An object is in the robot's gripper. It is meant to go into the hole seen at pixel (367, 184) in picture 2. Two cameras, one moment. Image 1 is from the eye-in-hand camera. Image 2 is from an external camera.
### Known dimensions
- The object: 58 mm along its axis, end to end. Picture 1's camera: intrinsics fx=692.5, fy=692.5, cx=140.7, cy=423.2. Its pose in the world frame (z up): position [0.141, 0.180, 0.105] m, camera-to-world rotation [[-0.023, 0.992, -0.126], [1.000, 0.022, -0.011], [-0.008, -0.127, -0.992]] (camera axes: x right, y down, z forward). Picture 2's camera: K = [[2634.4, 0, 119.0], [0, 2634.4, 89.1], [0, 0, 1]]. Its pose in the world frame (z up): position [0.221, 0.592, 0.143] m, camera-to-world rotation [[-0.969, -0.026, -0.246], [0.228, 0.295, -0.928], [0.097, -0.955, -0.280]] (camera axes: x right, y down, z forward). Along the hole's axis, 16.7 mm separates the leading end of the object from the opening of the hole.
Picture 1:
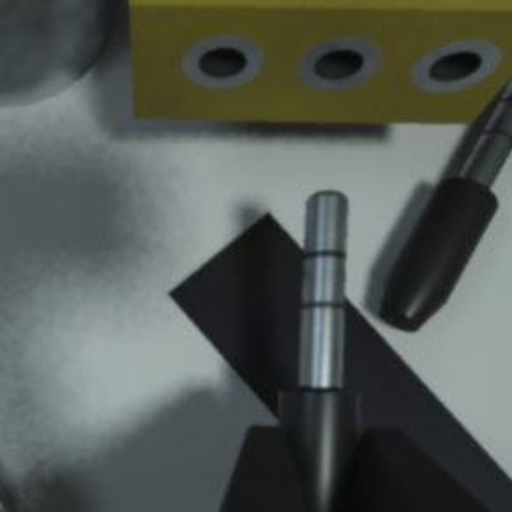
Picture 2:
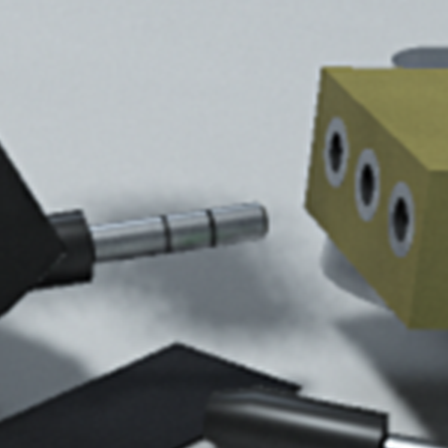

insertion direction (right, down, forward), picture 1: [0.02, -0.99, 0.13]
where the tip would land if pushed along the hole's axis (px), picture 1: [326, 91]
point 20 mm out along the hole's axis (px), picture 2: [250, 182]
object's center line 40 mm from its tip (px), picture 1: [317, 458]
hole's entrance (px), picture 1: [338, 65]
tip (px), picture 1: [327, 194]

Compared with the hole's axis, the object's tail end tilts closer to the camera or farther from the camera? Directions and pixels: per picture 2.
farther

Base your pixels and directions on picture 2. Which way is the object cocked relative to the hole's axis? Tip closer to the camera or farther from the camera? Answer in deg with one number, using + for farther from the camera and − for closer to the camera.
-4

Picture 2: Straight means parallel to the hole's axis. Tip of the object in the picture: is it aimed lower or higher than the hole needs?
higher

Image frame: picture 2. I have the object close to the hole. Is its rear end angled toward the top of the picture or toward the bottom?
Bottom
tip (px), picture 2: [265, 220]
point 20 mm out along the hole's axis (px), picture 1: [340, 196]
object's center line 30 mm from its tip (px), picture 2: [85, 246]

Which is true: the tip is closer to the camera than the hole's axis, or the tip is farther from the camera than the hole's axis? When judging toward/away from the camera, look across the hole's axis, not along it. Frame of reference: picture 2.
farther
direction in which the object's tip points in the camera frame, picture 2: [0.97, -0.13, 0.19]
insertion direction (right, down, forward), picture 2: [0.97, 0.03, 0.25]
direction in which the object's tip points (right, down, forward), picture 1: [0.03, -1.00, -0.04]
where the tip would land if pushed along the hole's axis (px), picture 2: [362, 221]

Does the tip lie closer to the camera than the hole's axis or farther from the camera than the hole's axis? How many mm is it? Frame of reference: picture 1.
farther, 6.2 mm

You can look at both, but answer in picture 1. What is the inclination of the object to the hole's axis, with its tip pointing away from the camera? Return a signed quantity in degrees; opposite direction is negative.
-9

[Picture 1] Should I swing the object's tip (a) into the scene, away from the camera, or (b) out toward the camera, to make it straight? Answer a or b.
a
